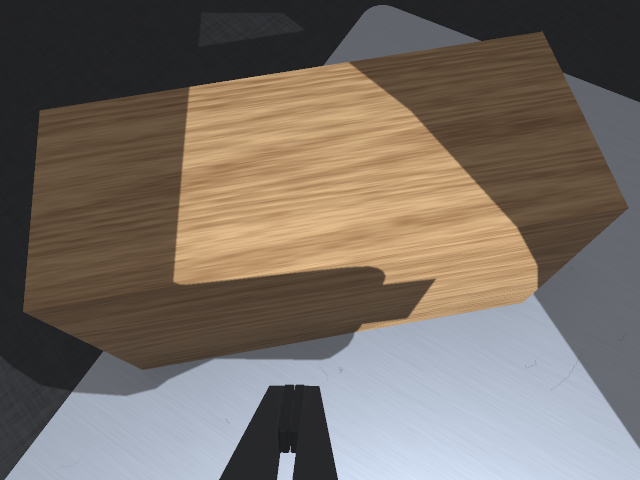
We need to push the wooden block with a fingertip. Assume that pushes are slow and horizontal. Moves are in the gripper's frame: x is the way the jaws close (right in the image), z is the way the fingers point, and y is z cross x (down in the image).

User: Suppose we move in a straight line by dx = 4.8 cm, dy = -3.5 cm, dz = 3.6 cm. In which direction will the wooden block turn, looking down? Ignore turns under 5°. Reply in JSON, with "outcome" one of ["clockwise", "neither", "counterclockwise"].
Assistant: {"outcome": "counterclockwise"}

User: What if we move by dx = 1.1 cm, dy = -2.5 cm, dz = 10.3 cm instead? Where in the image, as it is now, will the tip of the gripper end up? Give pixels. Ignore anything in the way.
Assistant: (342, 173)

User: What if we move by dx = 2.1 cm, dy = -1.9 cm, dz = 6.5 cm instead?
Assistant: (374, 218)
